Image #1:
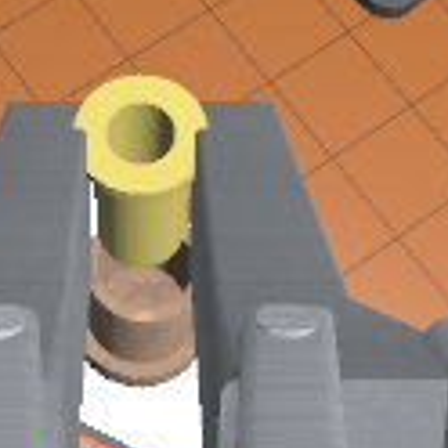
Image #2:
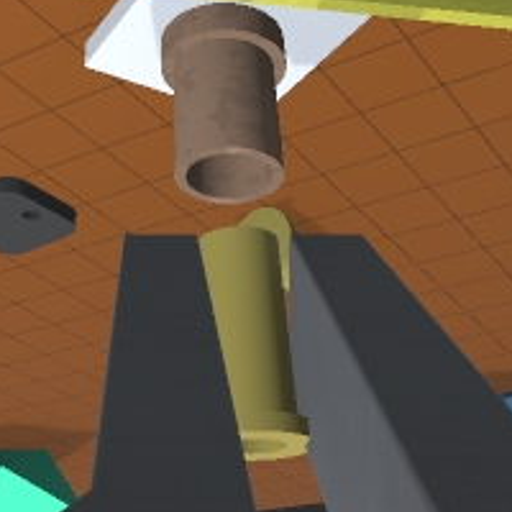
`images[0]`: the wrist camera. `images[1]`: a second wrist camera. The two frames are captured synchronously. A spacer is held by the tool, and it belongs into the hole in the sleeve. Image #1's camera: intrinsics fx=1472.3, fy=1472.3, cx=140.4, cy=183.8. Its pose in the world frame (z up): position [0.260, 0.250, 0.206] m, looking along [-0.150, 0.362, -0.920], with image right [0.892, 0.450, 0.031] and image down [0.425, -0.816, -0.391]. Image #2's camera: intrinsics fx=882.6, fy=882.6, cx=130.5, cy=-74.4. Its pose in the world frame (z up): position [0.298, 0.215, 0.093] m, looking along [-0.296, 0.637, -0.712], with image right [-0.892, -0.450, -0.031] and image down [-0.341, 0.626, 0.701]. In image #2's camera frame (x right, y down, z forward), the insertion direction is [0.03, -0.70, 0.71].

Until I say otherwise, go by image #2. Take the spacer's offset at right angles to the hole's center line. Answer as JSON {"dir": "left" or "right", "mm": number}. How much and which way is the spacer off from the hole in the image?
{"dir": "right", "mm": 1}
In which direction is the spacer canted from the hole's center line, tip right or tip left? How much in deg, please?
Left, 1 degree
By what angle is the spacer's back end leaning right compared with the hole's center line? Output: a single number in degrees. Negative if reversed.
+1
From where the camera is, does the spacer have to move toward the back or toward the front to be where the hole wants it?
front
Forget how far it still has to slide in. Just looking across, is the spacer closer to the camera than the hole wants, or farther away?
farther away
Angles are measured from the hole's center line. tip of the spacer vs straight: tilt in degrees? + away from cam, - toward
-4°
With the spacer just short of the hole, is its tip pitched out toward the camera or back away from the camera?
Out toward the camera
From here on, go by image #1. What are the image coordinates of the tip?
(140, 226)
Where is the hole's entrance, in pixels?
(145, 264)
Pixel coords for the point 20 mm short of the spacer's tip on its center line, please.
(140, 150)
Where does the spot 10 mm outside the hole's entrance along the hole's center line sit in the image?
(148, 236)
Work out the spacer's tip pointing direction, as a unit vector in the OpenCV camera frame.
[0.00, 0.44, 0.90]
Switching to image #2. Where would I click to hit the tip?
(237, 243)
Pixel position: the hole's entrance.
(229, 176)
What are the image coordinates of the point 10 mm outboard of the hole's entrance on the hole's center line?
(232, 244)
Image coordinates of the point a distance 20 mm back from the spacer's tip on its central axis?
(251, 407)
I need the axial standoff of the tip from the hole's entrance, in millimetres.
9 mm
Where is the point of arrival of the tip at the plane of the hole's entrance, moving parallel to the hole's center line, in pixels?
(234, 183)
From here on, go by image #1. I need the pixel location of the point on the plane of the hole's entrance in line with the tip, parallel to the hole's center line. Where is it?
(138, 251)
